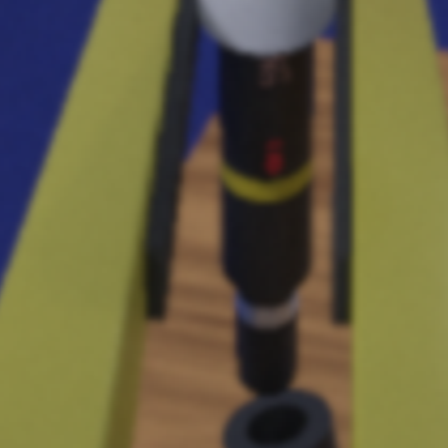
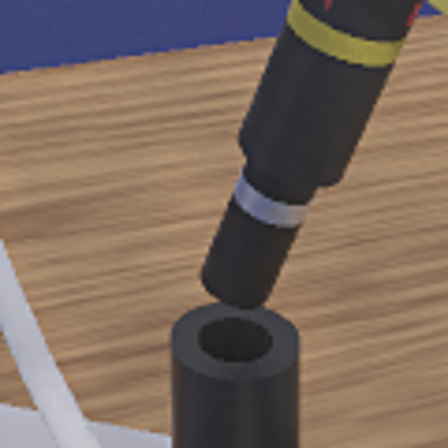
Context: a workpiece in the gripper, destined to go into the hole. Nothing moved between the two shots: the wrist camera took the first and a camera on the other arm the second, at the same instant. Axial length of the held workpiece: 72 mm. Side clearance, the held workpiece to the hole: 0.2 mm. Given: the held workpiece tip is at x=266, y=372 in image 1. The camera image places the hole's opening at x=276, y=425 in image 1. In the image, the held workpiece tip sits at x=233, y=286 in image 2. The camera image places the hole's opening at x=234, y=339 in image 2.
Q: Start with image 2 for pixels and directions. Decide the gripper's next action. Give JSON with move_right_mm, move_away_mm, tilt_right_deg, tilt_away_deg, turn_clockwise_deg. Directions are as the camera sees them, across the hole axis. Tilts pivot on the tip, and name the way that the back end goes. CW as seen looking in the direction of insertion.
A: {"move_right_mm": 0.1, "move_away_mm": -0.1, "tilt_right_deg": -19, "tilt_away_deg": 1, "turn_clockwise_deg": 0}
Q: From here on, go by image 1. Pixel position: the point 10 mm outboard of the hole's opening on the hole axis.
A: x=258, y=332
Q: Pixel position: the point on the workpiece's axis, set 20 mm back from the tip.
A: x=266, y=217
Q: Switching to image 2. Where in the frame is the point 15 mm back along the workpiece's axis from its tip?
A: x=292, y=149
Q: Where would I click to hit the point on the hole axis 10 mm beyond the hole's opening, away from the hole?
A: x=233, y=245
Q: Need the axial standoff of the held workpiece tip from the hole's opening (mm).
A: 5.6
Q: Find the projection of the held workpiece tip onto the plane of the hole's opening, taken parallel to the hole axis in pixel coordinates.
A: x=233, y=339
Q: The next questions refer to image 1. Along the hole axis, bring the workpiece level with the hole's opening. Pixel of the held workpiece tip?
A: x=277, y=424
